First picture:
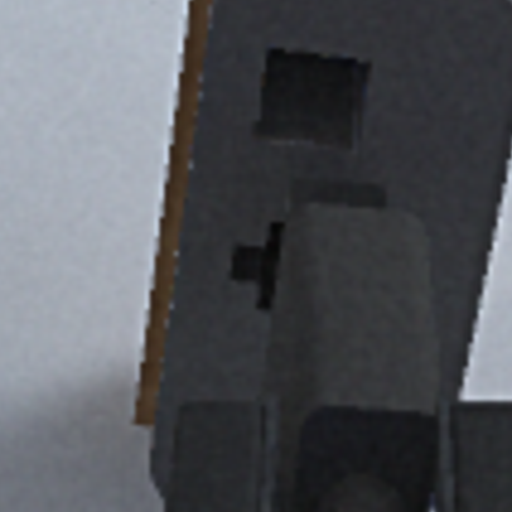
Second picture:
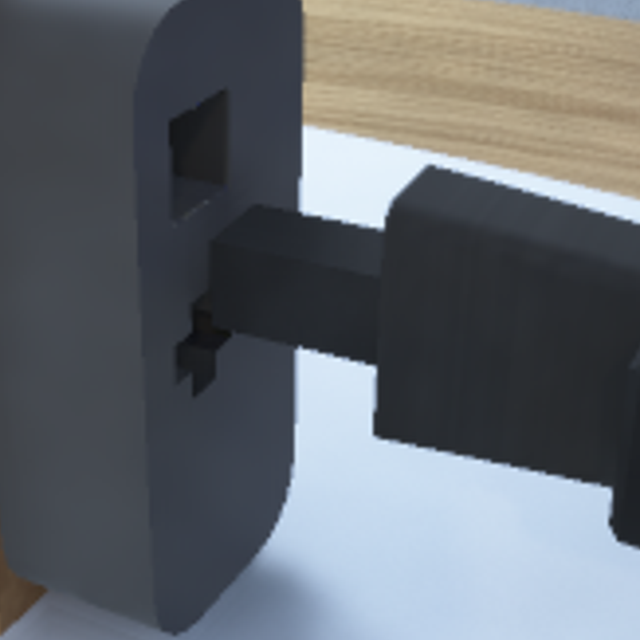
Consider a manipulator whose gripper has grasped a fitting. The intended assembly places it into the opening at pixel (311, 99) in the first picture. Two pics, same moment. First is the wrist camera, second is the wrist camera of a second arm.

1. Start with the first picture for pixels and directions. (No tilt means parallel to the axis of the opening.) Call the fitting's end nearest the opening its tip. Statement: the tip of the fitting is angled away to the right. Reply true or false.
false

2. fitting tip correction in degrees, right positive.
3

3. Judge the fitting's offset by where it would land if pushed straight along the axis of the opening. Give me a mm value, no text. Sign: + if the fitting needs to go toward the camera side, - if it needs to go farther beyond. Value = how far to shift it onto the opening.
13.2

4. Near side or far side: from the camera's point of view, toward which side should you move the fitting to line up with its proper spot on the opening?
Near side

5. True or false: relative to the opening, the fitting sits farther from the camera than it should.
True

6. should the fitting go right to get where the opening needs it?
no
